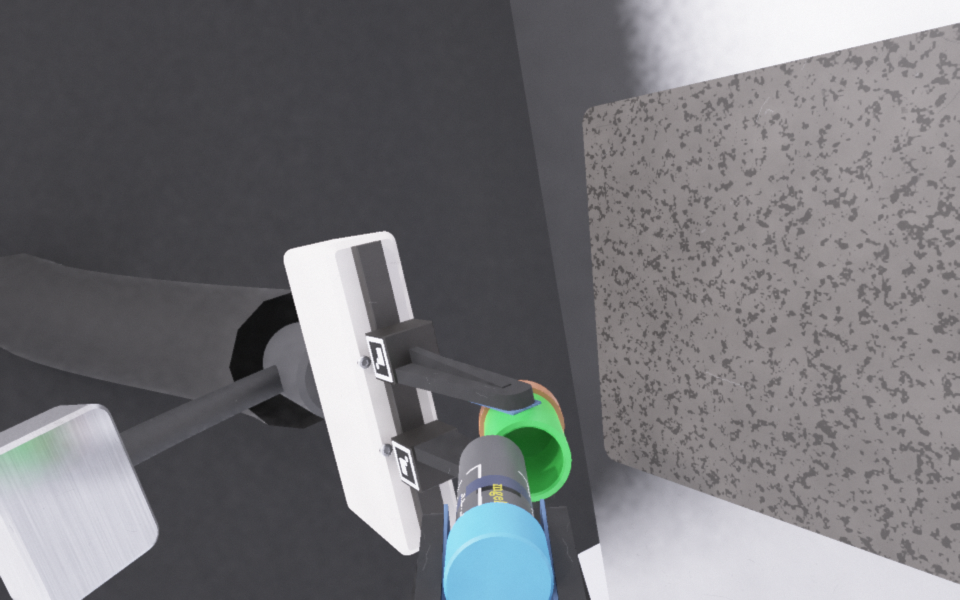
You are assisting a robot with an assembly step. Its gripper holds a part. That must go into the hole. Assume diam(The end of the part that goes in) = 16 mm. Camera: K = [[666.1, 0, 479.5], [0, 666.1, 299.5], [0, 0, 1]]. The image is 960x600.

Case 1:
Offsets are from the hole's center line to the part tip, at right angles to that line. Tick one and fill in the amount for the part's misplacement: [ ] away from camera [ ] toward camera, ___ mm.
Toward camera, 1.7 mm
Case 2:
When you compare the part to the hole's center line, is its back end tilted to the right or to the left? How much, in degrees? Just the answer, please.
0°
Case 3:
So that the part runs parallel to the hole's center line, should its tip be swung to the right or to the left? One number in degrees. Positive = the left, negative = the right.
0
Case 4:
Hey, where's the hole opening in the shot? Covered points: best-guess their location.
[528, 461]
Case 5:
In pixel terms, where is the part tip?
[491, 462]
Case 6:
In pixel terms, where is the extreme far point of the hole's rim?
[532, 494]
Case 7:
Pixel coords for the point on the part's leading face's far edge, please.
[494, 485]
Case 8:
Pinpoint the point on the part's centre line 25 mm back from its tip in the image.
[494, 510]
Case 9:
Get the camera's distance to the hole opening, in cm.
17.2 cm
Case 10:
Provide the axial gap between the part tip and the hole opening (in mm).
2.0
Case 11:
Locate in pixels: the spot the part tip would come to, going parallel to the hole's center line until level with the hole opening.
[491, 459]
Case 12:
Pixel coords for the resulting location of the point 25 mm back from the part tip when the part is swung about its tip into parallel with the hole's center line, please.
[494, 510]
